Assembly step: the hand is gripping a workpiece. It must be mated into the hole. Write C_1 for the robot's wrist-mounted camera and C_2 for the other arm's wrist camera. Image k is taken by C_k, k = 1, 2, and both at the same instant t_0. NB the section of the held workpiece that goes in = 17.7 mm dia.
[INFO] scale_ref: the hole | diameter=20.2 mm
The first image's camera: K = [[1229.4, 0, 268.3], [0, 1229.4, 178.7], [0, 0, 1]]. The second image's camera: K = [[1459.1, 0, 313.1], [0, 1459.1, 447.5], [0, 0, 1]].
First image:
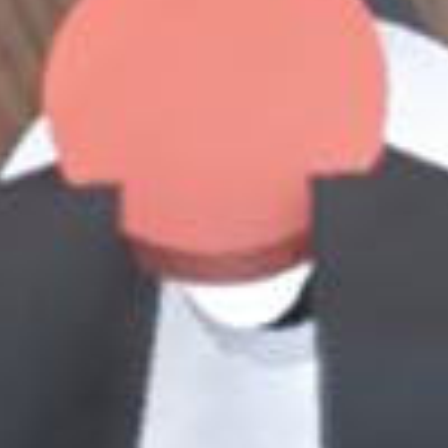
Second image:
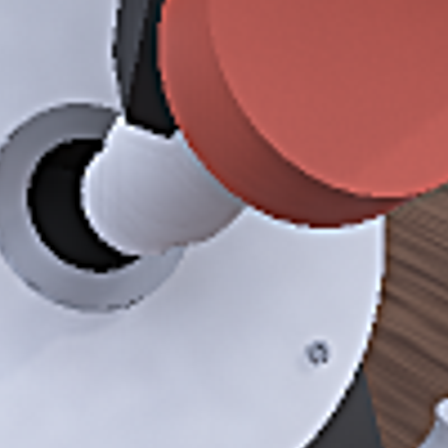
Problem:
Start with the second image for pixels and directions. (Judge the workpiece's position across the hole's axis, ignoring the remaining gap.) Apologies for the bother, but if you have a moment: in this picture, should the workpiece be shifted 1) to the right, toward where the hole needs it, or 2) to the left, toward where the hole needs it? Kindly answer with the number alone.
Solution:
2
